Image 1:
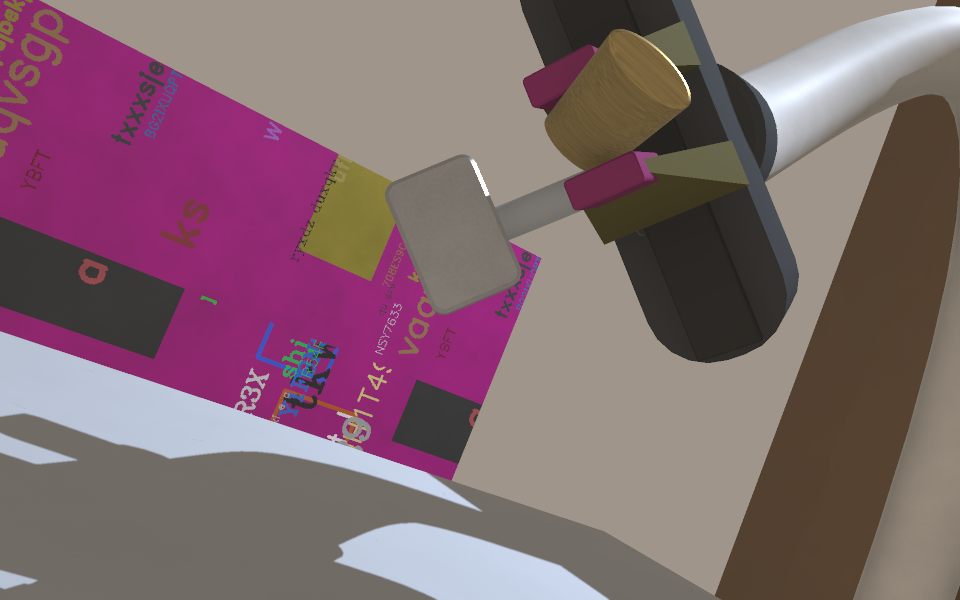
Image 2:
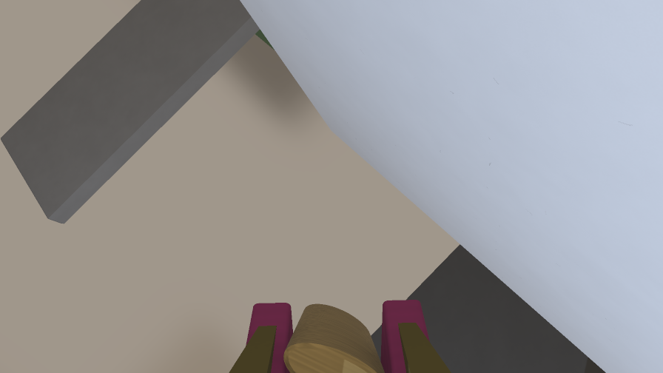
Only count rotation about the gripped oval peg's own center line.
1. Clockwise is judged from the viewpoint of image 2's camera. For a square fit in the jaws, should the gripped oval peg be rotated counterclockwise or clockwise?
Counterclockwise
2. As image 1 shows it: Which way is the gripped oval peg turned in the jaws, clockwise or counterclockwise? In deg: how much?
Counterclockwise, 26.1°
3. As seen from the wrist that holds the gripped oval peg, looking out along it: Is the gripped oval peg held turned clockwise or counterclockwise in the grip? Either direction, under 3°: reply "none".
Clockwise
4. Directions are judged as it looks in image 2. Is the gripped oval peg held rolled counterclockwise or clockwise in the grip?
Clockwise
